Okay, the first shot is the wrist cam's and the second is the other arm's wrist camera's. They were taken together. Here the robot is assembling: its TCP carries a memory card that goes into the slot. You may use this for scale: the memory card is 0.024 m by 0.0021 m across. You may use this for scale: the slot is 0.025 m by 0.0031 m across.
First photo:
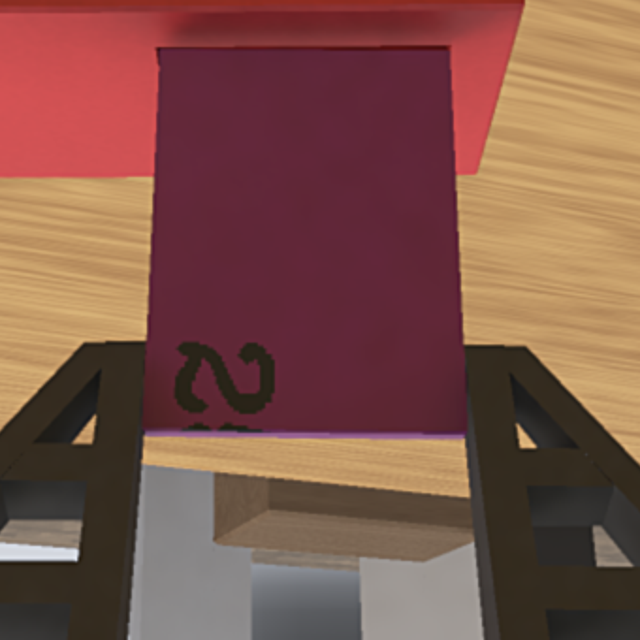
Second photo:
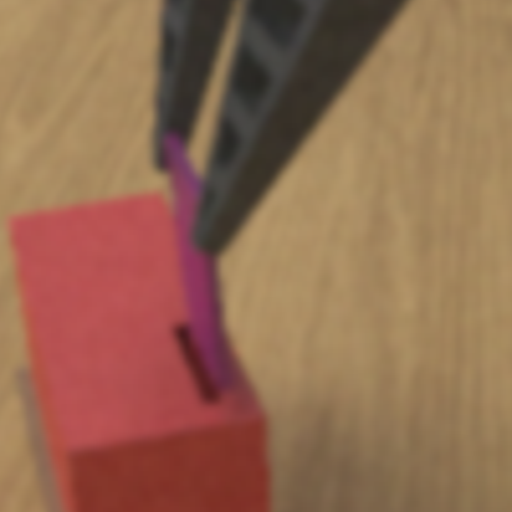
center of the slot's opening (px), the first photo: (303,55)
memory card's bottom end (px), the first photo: (304,54)
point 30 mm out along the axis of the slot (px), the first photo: (309,396)
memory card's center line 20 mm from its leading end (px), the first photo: (304,282)
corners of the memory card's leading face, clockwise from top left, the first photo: (159,47), (450,49), (447,61), (161,58)
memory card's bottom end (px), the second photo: (209,353)
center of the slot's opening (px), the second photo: (195,362)
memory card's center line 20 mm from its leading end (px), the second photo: (195,240)
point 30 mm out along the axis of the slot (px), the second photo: (184,188)
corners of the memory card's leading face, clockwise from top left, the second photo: (187,319), (199,316), (234,390), (220,393)
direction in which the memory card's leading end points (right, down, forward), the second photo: [0.17, 0.77, 0.62]
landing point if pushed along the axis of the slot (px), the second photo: (210,360)
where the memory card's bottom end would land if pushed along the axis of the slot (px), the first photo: (304,40)
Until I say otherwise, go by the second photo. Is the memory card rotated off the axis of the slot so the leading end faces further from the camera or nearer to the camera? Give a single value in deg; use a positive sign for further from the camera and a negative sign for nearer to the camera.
0
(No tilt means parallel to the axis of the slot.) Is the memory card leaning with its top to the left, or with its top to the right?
Top to the left
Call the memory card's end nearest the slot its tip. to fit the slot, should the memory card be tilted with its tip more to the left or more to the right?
left
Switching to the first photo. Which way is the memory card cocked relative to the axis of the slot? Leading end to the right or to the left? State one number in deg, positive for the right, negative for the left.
1
